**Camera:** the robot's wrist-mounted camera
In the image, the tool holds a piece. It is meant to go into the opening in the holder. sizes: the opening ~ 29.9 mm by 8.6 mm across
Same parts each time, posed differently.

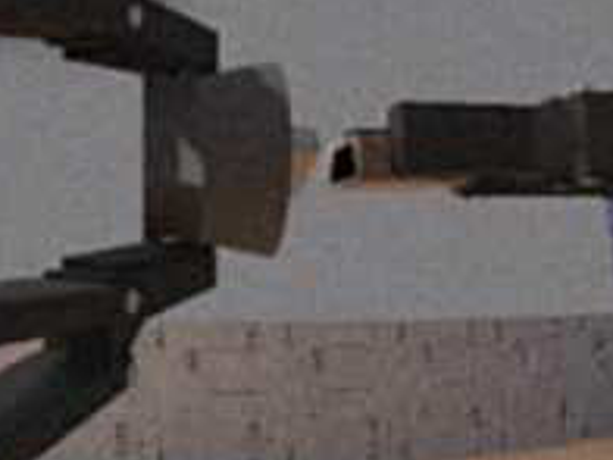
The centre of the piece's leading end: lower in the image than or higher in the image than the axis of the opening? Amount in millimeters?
Higher, 1 mm
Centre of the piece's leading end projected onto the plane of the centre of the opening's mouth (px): x=349, y=161
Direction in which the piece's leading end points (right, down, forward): [0.99, -0.01, 0.10]

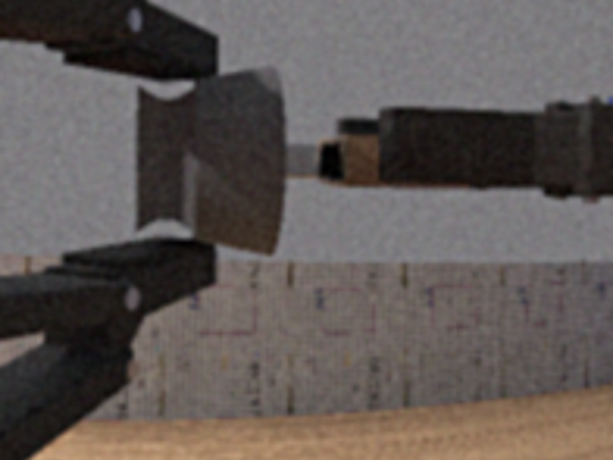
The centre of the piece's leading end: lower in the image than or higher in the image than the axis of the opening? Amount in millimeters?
0 mm
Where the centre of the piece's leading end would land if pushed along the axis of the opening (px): x=329, y=161
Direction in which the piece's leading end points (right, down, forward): [1.00, 0.01, 0.06]

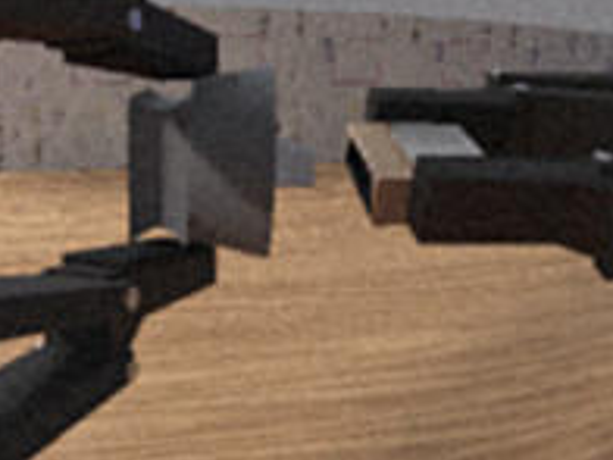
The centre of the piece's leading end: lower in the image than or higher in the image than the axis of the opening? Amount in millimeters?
Higher, 2 mm
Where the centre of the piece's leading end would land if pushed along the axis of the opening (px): x=354, y=162
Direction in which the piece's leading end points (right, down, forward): [1.00, 0.03, -0.01]

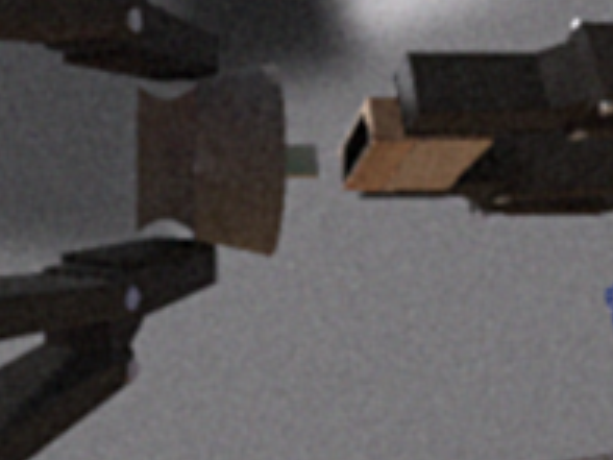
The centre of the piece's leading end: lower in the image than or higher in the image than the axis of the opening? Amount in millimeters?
Lower, 3 mm
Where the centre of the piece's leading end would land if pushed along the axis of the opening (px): x=357, y=160
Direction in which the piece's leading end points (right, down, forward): [1.00, 0.01, 0.06]

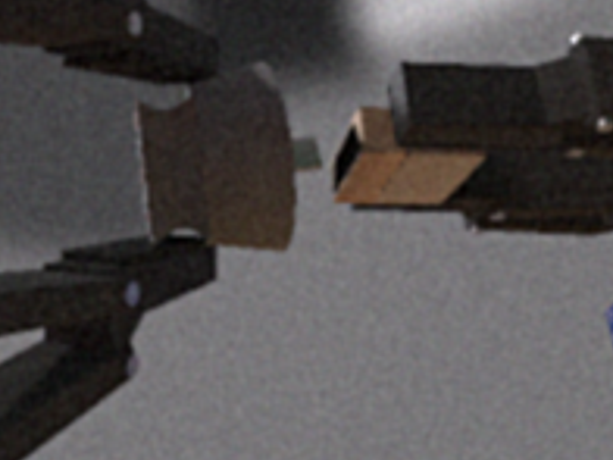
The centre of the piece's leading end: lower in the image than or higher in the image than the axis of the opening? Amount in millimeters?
Higher, 1 mm
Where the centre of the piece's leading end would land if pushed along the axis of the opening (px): x=343, y=153
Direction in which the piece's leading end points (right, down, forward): [0.99, -0.12, 0.11]

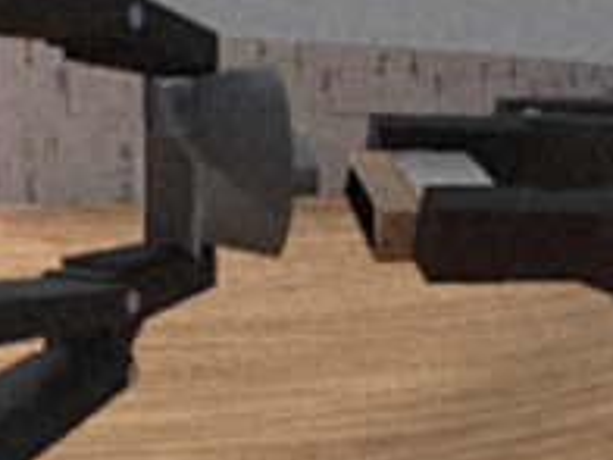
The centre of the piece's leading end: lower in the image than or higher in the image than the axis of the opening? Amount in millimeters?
Higher, 11 mm
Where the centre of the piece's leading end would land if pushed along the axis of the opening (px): x=338, y=158
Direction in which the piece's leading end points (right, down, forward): [0.99, -0.01, 0.12]

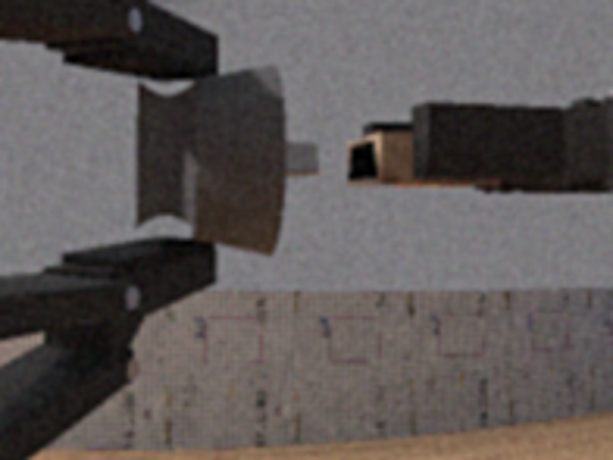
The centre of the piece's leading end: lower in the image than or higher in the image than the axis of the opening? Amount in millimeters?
0 mm
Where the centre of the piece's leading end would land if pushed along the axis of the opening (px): x=361, y=161
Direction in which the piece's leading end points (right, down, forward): [1.00, 0.01, 0.06]

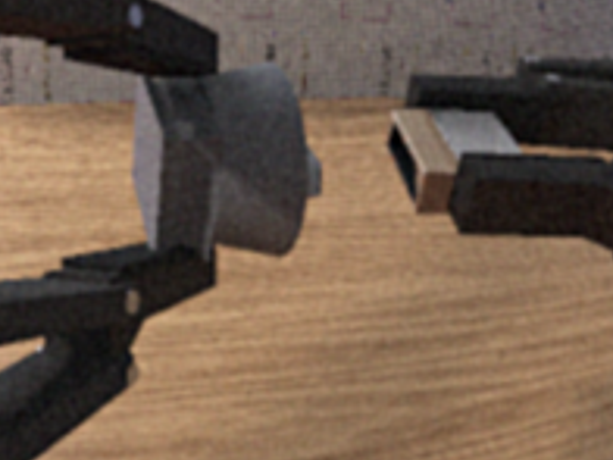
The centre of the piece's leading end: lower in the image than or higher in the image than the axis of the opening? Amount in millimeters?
0 mm
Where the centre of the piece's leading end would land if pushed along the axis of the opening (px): x=400, y=159
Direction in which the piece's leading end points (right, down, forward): [0.97, -0.02, 0.24]
